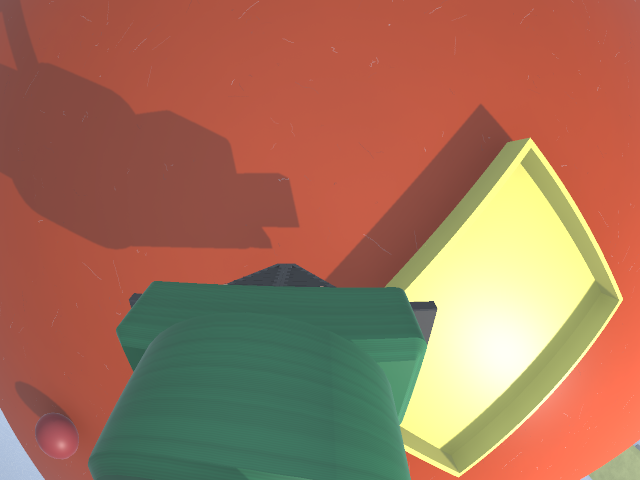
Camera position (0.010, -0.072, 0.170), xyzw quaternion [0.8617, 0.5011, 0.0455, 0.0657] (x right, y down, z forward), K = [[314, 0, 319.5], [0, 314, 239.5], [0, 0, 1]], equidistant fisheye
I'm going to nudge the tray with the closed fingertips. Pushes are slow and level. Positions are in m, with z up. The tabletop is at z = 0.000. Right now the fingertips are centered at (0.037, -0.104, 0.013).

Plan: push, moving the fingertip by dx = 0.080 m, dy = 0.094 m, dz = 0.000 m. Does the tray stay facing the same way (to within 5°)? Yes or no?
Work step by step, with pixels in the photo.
The push goes from (286, 267) to (494, 300).
In the photo, it goes mostly right.
The center of mass is at (491, 334). Projected to the push's height, it's at (496, 338).
The push's line passes above the center of mass.
Pushing right, above the center of mass, turns it clockwise.
Answer: No
